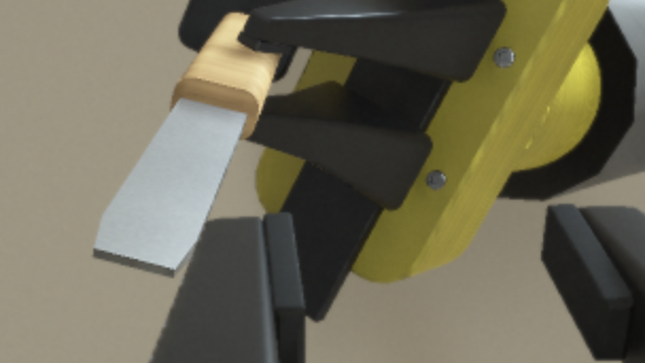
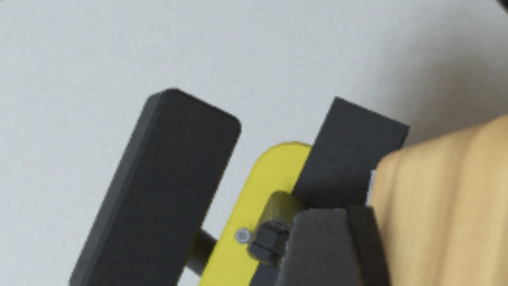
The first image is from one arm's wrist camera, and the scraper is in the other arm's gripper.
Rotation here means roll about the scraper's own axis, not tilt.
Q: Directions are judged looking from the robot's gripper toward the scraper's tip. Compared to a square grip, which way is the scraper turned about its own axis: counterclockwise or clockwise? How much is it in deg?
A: 12 degrees clockwise
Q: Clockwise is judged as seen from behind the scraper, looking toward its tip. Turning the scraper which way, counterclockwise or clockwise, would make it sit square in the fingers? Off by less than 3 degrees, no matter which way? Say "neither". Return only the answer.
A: counterclockwise
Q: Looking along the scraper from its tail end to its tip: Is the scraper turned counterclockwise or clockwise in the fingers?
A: clockwise
